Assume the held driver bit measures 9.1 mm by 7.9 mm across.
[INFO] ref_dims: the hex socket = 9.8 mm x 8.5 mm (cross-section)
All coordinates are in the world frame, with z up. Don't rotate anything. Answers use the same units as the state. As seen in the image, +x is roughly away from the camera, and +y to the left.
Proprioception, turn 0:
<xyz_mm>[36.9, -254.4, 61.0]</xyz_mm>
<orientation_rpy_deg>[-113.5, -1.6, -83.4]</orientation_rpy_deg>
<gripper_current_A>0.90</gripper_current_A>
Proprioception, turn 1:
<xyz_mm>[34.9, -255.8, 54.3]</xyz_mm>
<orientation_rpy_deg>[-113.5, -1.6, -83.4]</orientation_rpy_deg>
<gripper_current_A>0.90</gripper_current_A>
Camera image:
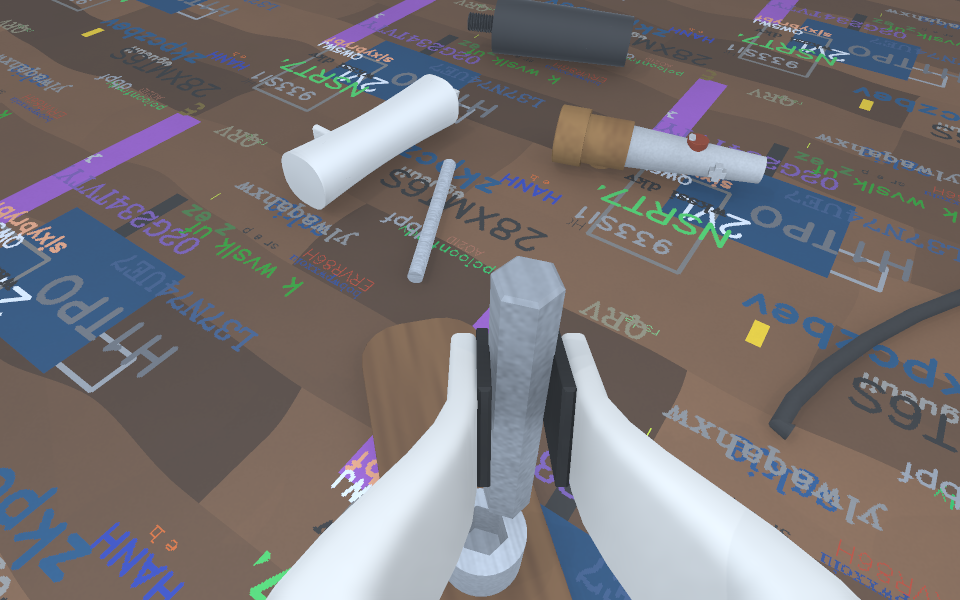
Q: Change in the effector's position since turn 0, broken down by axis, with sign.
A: [-2.0, -1.4, -6.7]
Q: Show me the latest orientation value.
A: [-113.5, -1.6, -83.4]
